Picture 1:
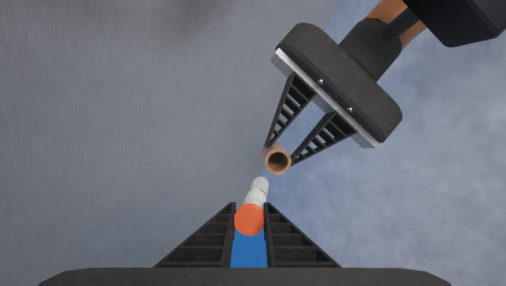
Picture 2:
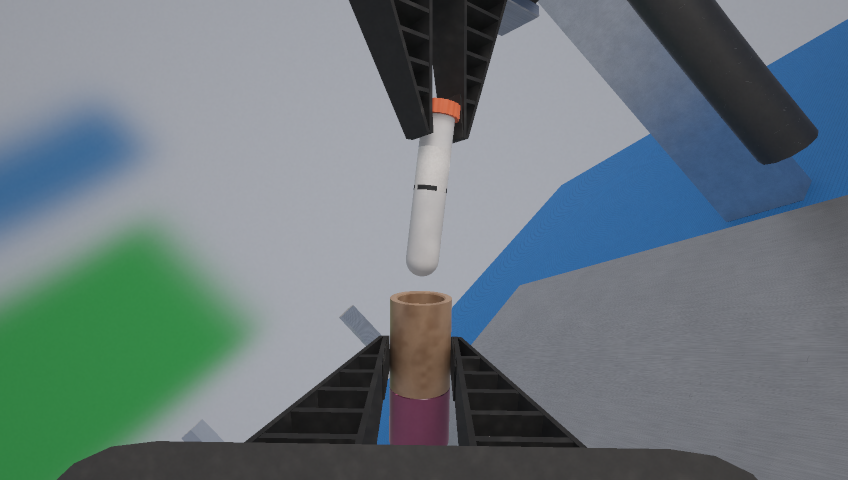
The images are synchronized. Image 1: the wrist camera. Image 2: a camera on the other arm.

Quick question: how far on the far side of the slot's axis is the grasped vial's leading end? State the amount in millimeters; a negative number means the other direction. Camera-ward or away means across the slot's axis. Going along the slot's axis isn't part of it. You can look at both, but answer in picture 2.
21

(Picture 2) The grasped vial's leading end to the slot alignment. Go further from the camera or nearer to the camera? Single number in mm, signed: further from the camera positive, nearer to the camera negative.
-21

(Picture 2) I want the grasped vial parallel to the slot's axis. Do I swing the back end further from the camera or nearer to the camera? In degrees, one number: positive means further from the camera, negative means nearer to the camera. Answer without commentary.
-4.9

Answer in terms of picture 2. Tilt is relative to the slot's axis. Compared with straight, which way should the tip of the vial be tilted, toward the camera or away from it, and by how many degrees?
Away from the camera, 4.9°

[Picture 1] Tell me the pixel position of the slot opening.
(277, 162)

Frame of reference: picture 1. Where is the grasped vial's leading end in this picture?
(261, 182)

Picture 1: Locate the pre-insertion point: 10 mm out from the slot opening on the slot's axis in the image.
(279, 164)

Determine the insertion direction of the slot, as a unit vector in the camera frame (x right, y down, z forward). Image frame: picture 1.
[-0.01, -0.14, 0.99]

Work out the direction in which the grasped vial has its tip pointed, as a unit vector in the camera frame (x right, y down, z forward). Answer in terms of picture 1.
[0.12, -0.14, 0.98]

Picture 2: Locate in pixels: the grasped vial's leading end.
(420, 276)

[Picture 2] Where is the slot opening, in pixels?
(421, 297)

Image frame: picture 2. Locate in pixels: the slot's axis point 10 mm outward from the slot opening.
(421, 269)

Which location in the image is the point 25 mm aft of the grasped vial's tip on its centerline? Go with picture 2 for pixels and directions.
(427, 213)

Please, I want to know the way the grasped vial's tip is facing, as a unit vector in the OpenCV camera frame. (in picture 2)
[-0.11, 0.99, 0.01]

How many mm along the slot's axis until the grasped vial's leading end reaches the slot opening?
4 mm

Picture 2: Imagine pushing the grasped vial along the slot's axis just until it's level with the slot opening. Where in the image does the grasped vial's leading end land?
(420, 285)

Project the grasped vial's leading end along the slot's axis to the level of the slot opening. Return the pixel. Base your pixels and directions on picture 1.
(261, 181)

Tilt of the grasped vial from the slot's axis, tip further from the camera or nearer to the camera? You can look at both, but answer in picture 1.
further
